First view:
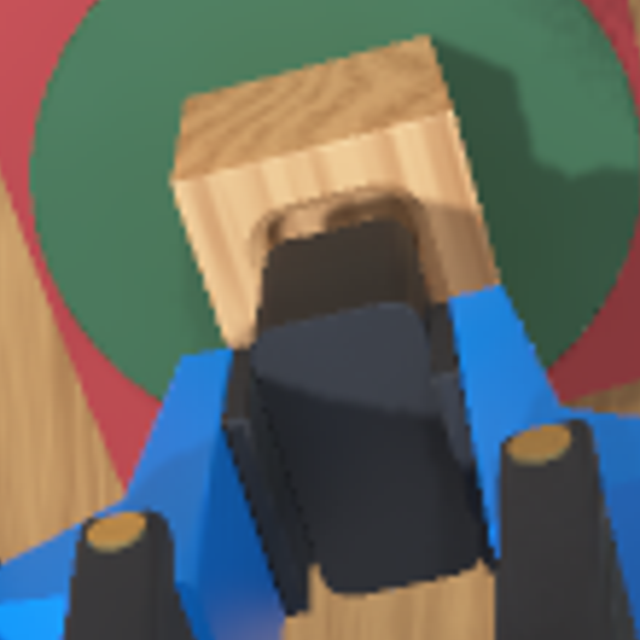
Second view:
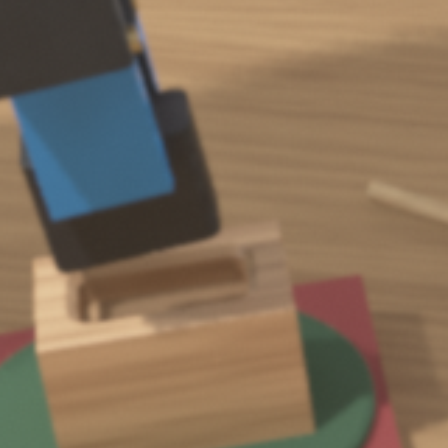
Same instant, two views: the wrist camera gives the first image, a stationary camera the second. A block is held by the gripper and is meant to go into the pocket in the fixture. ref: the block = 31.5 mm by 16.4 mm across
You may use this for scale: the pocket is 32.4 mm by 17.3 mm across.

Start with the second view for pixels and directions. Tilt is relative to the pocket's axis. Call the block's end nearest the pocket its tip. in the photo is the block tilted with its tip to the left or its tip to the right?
right
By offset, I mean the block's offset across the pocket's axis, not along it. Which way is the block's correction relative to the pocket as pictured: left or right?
Right
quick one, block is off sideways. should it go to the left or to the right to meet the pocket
to the right
